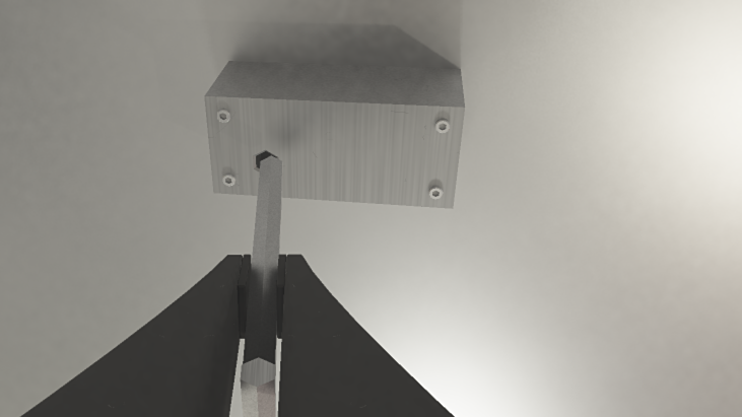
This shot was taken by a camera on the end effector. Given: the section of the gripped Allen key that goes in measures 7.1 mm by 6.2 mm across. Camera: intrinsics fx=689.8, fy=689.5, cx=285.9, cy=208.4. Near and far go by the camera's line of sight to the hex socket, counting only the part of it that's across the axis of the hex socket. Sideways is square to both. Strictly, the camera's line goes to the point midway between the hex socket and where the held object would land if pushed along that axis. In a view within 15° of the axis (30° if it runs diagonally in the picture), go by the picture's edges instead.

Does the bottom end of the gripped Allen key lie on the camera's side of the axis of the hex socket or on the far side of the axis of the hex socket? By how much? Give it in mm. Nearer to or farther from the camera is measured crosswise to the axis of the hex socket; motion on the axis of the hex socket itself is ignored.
Camera's side, 5.4 mm
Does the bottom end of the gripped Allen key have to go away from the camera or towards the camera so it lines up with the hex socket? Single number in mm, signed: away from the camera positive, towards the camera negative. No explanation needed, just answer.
5.4
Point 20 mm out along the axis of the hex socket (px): [251, 197]
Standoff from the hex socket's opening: 9.4 mm
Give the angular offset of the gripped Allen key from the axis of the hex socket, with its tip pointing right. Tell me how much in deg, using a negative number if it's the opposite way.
-9
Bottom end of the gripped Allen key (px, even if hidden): [271, 165]
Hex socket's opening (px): [265, 163]
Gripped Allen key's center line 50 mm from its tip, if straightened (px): [229, 271]
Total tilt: 9°
